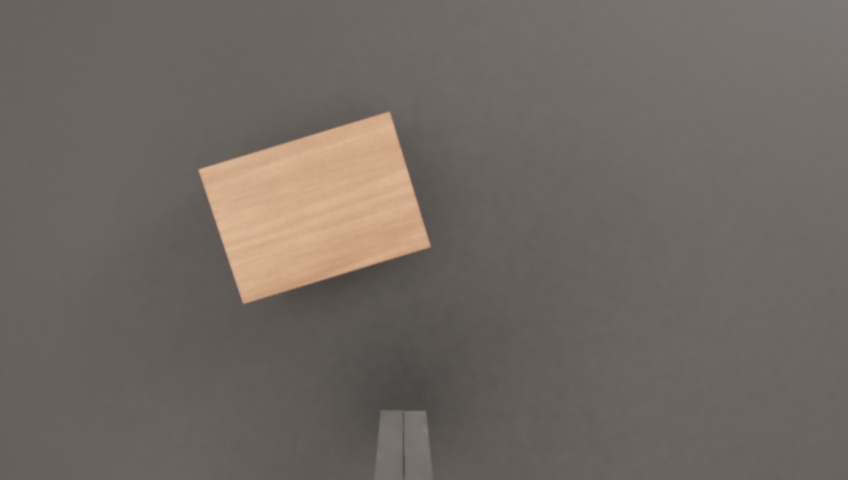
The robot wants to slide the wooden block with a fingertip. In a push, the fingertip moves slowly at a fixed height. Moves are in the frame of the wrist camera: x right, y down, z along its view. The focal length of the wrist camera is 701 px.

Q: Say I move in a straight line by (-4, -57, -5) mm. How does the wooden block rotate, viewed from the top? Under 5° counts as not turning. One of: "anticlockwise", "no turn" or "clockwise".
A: anticlockwise

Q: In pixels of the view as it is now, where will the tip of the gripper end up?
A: (382, 178)
